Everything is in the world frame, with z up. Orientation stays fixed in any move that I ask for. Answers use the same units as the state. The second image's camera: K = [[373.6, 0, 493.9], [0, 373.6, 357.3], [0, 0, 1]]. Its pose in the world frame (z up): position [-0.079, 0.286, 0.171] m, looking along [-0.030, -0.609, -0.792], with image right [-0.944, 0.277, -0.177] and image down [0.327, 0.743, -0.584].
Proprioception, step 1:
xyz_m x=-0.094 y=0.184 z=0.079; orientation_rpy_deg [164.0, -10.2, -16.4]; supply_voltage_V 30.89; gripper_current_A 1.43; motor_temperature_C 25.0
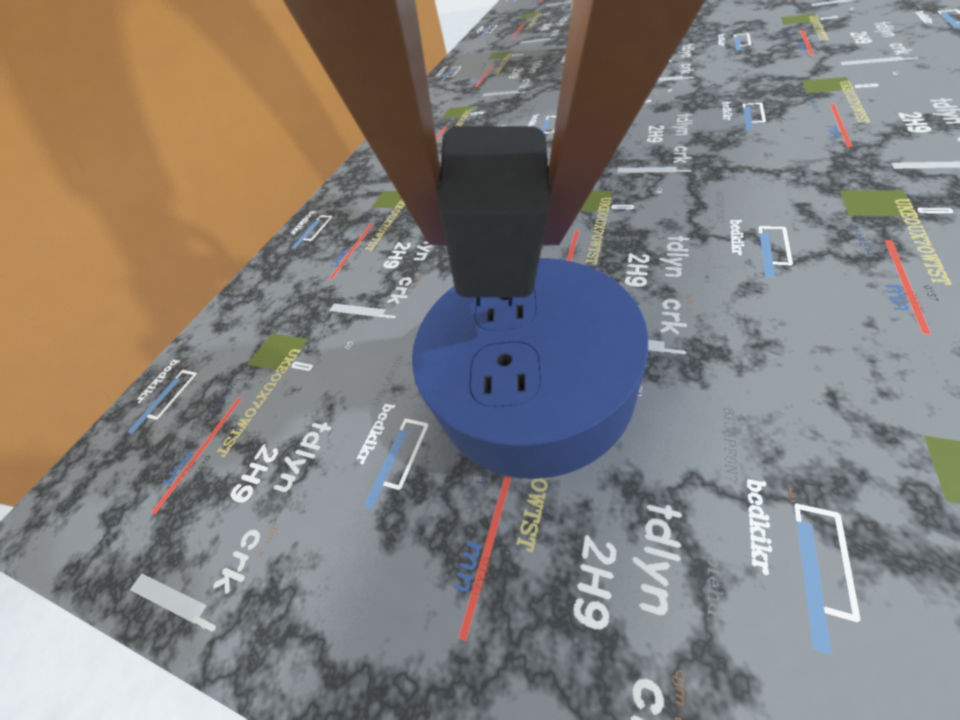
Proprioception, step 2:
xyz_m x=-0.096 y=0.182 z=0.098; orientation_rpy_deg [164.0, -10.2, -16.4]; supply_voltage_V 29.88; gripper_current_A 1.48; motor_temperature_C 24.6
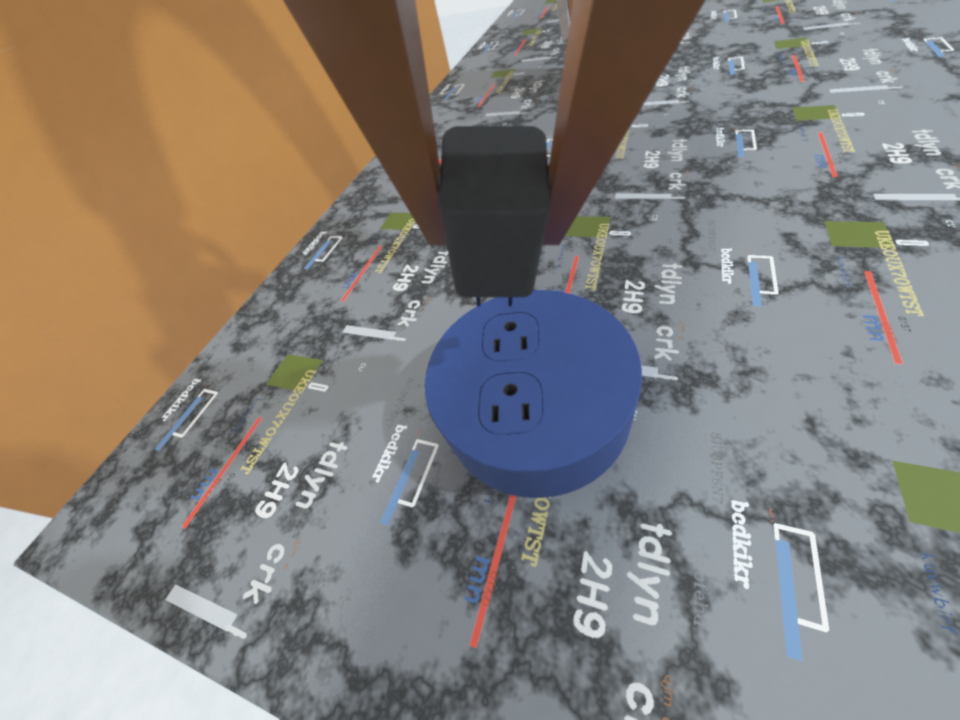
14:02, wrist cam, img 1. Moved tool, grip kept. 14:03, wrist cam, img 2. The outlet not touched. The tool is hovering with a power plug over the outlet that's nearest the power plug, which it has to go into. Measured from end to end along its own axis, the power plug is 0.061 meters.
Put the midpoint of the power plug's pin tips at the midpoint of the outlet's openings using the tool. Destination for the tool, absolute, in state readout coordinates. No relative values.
x=-0.098 y=0.183 z=0.067
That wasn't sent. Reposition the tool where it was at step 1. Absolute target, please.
x=-0.094 y=0.184 z=0.079
